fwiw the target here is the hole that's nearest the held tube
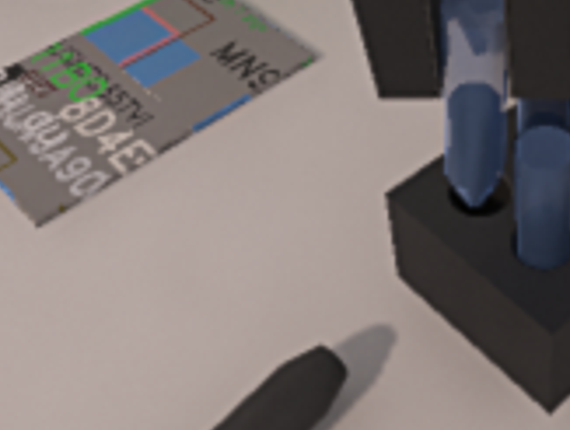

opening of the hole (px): (480, 191)
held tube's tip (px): (475, 201)
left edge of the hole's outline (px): (451, 193)
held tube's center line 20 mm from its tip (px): (474, 122)
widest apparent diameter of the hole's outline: 59 px
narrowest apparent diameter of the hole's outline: 44 px
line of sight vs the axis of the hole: 41°
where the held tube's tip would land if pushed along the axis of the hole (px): (476, 231)
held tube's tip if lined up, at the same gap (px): (479, 161)

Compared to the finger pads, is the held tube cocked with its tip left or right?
left

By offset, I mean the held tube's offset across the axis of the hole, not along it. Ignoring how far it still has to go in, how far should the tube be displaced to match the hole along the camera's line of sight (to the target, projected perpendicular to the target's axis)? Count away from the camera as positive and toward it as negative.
+9.4 mm

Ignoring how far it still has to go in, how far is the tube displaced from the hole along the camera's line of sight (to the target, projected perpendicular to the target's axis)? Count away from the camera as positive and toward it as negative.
-9.4 mm

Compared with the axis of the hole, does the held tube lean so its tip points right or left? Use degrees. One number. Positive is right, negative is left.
-2
